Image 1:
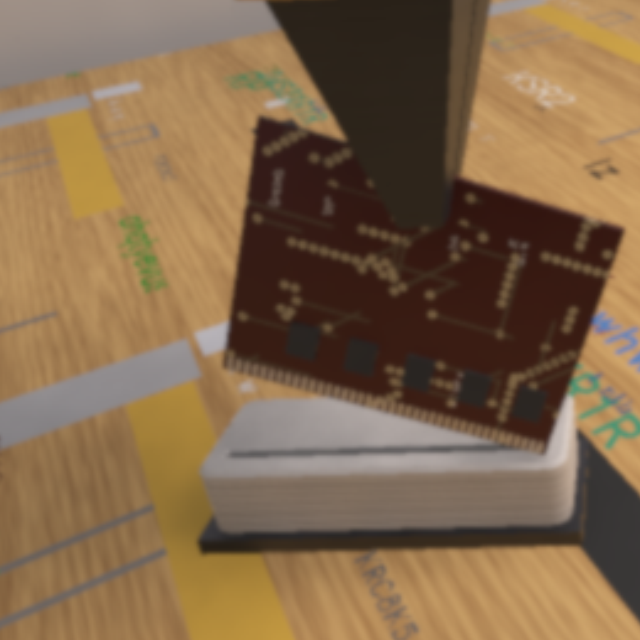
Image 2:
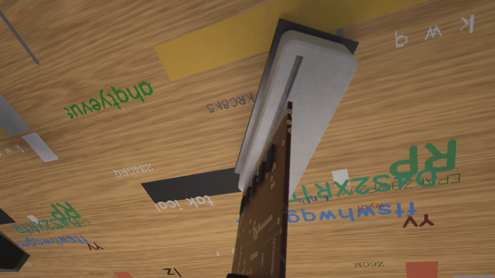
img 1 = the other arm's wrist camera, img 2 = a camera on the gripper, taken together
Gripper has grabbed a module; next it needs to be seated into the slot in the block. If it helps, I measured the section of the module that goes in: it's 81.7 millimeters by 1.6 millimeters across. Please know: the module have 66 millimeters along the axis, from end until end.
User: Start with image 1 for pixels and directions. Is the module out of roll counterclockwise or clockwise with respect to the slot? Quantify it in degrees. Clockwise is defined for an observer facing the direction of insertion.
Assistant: 0°
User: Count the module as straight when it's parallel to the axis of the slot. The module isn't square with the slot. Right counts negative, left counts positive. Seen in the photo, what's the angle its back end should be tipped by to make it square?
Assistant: 20°
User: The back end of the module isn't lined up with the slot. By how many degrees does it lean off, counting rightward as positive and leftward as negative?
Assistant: +20°
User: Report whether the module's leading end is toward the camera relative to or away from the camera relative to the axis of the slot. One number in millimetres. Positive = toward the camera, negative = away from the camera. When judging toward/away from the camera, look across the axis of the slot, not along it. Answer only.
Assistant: 5
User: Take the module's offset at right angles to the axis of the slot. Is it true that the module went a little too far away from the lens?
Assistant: No
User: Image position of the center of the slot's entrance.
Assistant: (381, 449)
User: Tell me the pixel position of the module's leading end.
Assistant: (388, 411)
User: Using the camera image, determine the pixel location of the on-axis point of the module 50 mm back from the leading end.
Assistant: (431, 236)
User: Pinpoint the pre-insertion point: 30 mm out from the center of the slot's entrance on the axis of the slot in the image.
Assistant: (360, 352)
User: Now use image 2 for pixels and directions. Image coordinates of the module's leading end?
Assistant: (261, 155)
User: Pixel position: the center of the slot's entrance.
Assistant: (271, 132)
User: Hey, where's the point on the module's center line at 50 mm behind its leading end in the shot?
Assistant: (249, 268)
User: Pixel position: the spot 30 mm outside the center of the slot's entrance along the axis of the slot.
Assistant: (272, 171)
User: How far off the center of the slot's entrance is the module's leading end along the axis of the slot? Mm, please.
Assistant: 15 mm
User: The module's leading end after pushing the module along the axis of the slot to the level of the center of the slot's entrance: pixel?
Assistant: (262, 138)
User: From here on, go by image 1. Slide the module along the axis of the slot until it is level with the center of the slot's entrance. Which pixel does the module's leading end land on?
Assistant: (397, 458)
